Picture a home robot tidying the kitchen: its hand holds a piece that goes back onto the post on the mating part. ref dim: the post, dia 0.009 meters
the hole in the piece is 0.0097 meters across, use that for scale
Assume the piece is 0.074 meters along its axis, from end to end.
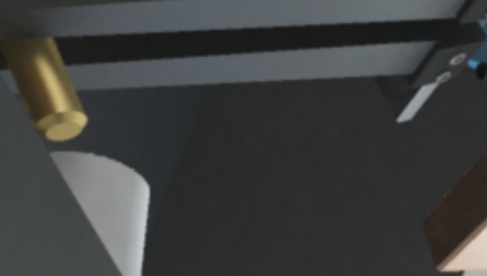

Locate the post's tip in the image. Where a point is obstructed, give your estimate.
x=64, y=131
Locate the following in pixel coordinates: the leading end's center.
x=88, y=181
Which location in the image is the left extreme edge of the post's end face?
x=46, y=136
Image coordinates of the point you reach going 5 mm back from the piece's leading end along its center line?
x=85, y=205
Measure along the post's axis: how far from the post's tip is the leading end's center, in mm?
8.7 mm
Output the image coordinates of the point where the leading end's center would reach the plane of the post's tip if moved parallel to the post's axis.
x=71, y=139
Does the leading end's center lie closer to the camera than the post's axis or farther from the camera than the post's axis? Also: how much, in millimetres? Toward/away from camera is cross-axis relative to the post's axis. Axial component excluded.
Farther, 3.6 mm
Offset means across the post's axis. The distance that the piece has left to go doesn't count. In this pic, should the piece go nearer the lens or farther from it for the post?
Nearer
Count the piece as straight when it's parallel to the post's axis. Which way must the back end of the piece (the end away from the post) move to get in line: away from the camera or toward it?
Away from the camera
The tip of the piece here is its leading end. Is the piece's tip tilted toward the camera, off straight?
No.
